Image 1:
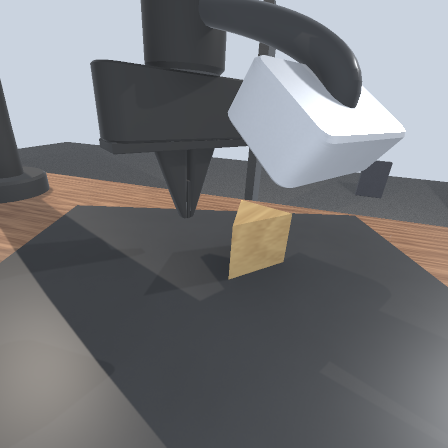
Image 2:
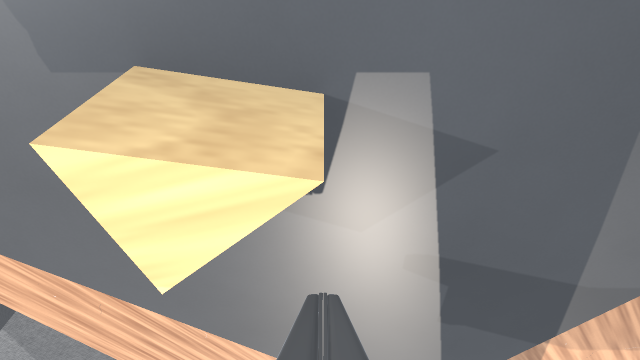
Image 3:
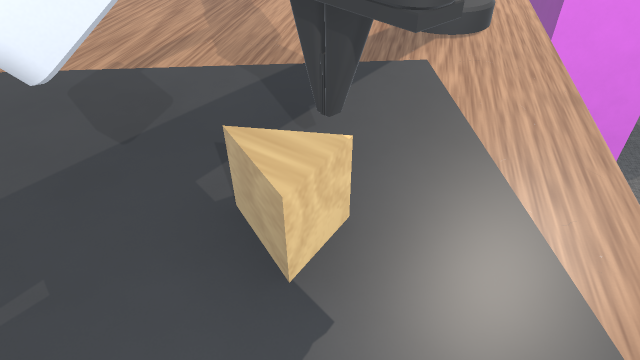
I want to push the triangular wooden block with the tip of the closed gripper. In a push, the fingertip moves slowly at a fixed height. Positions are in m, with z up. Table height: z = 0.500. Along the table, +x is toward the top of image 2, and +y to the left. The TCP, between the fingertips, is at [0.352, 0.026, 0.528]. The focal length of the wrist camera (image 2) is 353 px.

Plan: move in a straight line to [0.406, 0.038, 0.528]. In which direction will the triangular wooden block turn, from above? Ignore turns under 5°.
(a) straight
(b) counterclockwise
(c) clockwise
b
